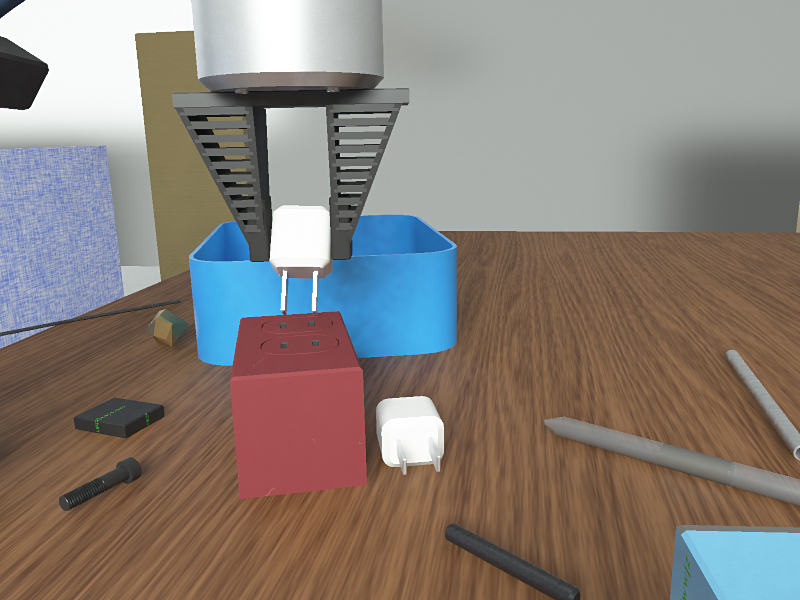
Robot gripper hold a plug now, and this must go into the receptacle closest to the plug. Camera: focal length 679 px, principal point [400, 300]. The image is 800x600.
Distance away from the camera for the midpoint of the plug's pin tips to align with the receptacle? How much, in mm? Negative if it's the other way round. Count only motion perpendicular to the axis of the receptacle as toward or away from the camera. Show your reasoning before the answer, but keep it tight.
Tip at [299, 313], receptacle at [300, 344]
Gap along the axis ≈ 11.6 mm
Pushed straight in, it lands at [300, 340]
Its miss has a component of 4.1 px further from the camera
Scale that way ≈ 0.71 px/mm
Offset = 4.1 / 0.71 = 5.8 mm
So: -5.8

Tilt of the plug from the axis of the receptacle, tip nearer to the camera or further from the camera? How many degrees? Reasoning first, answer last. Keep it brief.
If it were straight, the plug would be seen about 75° from end-on
It's seen about 105° from end-on
Its tail end leans 105 - 75 = 30° further from the camera, so its tip points nearer to the camera
So: nearer, 30°

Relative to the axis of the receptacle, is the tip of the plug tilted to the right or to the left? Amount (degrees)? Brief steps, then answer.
Tip at [299, 313]
30 mm back along its center line: [302, 245]
If it were straight, that would be at [294, 241]
The difference has a component of 7.8 px to the right
At about 2.45 px/mm, that's 7.8 / 2.45 = 3.2 mm
Its tail end leans asin(3.2 / 30) = 6° that way, so its tip points to the left
So: left, 6°

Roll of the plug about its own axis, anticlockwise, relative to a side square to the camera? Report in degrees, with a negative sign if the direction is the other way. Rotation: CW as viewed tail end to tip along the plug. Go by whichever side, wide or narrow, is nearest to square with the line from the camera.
-8

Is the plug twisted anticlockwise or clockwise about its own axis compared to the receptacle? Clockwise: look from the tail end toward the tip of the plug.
clockwise
